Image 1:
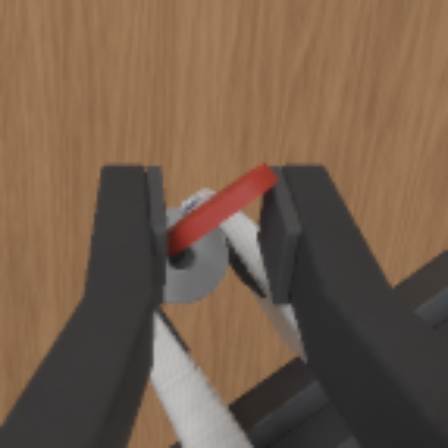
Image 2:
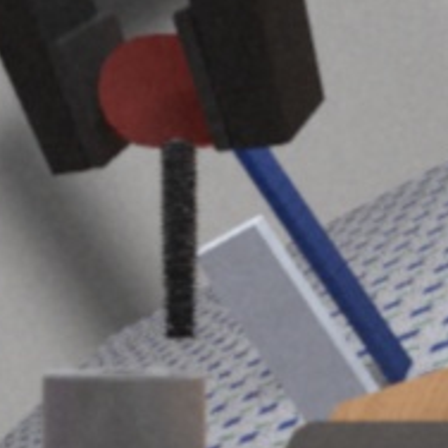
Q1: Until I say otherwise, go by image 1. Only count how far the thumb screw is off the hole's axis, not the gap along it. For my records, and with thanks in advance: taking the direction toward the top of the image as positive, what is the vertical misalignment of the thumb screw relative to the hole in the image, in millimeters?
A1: +8.9 mm

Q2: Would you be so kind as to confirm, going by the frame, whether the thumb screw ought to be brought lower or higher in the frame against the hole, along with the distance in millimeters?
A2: Lower, 8.9 mm

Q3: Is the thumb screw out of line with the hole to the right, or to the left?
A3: right

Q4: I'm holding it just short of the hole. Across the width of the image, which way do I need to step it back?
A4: To the left.
